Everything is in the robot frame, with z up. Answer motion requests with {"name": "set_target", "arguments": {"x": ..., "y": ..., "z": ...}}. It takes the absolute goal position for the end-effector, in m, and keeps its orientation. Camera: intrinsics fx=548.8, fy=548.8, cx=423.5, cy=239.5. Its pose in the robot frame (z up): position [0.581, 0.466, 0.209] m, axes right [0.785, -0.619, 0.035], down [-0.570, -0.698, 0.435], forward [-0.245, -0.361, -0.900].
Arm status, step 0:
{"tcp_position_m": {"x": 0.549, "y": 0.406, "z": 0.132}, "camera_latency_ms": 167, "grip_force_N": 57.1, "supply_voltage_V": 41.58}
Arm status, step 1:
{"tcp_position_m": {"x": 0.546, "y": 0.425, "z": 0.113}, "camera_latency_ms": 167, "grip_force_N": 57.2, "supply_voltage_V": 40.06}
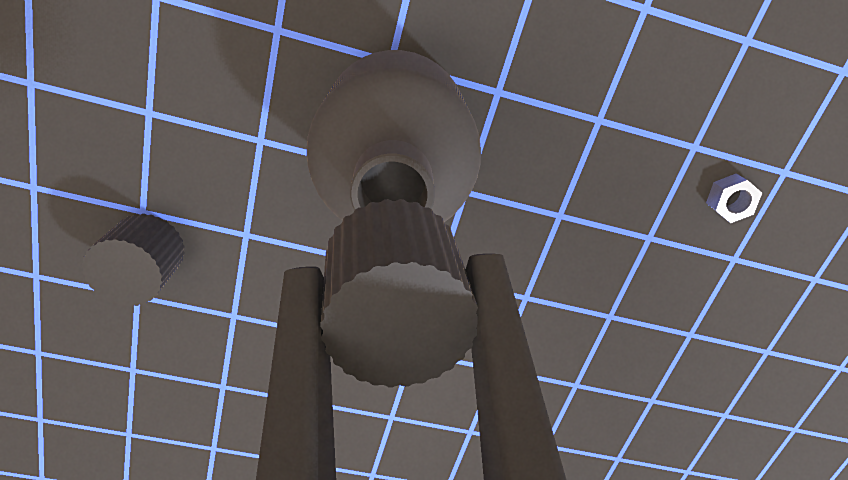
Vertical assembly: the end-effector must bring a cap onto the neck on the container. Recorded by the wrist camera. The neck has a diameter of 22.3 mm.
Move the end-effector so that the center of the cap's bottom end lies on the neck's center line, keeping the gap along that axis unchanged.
{"name": "set_target", "arguments": {"x": 0.548, "y": 0.429, "z": 0.113}}
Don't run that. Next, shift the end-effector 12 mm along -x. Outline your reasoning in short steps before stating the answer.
Now at {"x": 0.546, "y": 0.425, "z": 0.113}
Move by {"x": -0.012, "y": 0.000, "z": 0.000}
x: 0.546 - 0.012 = 0.534
y: 0.425 + 0.000 = 0.425
z: 0.113 + 0.000 = 0.113
Final answer: {"name": "set_target", "arguments": {"x": 0.534, "y": 0.425, "z": 0.113}}
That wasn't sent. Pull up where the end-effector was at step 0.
{"x": 0.549, "y": 0.406, "z": 0.132}
